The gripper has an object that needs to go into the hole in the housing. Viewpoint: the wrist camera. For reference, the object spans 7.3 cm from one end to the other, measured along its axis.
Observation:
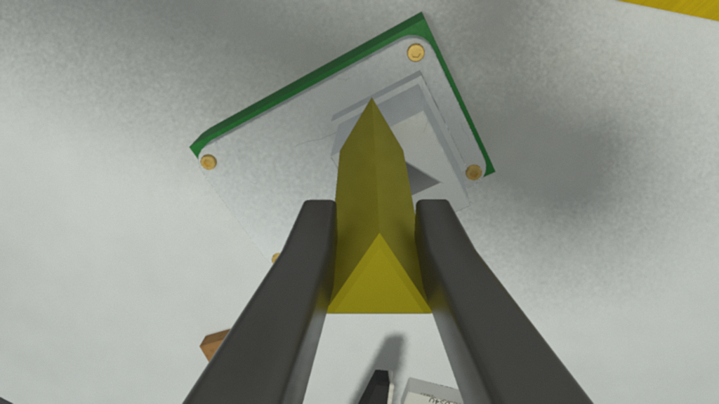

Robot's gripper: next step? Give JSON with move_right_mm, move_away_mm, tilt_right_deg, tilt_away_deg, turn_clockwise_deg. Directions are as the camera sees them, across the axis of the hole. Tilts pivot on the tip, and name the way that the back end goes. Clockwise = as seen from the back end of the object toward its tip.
{"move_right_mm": 9.0, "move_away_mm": 15.9, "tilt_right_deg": -3, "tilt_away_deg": -1, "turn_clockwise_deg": -28}
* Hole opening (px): (401, 182)
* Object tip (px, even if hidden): (371, 132)
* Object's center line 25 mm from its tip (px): (373, 168)
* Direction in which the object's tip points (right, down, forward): [0.00, -0.47, 0.88]
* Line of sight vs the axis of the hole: 25.2°
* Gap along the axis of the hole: 0.6 mm
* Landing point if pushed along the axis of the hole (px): (371, 131)
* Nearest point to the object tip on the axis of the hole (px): (401, 182)
